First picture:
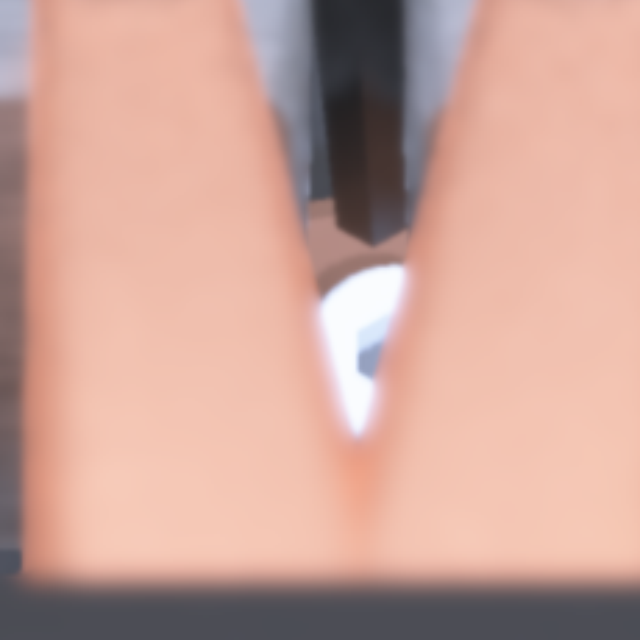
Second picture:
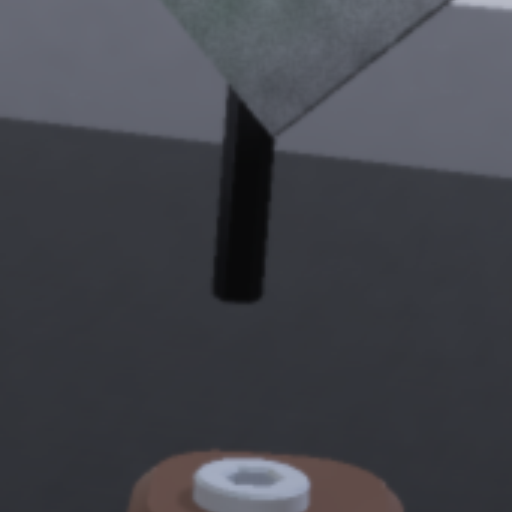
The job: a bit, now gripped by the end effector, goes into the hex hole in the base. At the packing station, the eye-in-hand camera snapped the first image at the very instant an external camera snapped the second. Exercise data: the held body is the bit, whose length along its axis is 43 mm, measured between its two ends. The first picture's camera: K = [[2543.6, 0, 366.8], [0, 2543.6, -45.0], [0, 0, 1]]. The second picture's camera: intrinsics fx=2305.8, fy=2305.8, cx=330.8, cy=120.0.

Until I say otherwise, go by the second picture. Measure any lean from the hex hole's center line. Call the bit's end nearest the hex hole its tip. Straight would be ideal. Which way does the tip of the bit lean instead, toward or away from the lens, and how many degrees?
Away from the lens, 2°
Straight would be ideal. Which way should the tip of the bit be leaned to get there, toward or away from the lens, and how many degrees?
Toward the lens, 2°
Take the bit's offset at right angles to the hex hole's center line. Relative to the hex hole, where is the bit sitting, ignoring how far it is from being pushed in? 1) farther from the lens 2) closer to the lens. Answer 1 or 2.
2
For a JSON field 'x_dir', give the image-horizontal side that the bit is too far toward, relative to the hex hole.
left
